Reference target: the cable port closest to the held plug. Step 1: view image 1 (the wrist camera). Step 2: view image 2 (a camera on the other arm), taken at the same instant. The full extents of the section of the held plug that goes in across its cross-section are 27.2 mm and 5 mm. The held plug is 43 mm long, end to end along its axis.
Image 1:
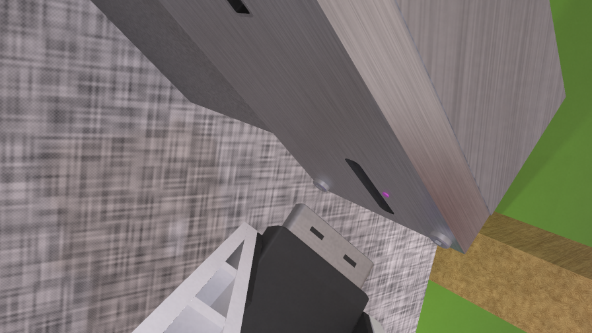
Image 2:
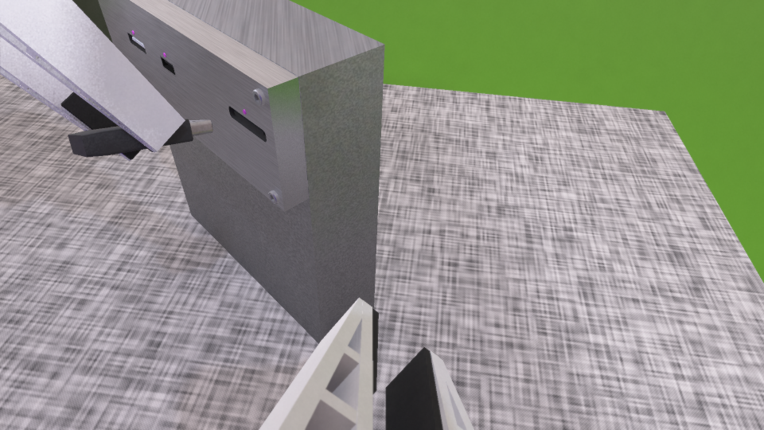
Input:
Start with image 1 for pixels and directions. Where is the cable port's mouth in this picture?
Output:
(370, 187)
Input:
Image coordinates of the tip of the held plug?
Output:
(335, 234)
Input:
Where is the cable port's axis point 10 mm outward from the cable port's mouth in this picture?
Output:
(350, 215)
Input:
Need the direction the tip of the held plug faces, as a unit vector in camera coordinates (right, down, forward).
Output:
[0.51, -0.75, 0.41]
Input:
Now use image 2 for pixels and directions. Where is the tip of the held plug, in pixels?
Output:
(199, 126)
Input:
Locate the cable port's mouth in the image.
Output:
(247, 123)
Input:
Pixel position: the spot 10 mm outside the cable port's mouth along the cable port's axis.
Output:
(225, 132)
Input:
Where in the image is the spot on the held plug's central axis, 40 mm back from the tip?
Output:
(86, 143)
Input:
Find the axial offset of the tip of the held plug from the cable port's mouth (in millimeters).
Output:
17.8 mm
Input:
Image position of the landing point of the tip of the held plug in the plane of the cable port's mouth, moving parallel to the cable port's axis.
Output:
(238, 111)
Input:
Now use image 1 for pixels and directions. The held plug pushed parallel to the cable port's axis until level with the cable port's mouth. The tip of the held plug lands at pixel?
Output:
(373, 181)
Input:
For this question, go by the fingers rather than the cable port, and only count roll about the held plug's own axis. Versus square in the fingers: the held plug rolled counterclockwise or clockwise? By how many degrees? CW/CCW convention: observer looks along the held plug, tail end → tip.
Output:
clockwise, 7 degrees
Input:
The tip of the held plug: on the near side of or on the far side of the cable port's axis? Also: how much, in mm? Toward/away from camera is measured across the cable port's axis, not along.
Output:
near side, 6.2 mm
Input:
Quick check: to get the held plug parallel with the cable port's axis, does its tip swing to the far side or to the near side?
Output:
near side
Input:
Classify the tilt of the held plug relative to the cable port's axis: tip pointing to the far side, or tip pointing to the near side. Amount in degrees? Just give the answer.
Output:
far side, 11 degrees
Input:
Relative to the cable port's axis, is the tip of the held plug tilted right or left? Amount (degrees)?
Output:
left, 5 degrees
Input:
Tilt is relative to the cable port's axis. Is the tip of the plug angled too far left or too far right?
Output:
Too far left
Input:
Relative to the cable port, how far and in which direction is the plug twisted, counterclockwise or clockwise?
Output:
It's twisted 26° counterclockwise.
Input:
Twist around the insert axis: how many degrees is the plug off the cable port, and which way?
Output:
26°, counterclockwise
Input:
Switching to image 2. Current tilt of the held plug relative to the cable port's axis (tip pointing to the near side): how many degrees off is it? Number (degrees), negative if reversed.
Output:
-1
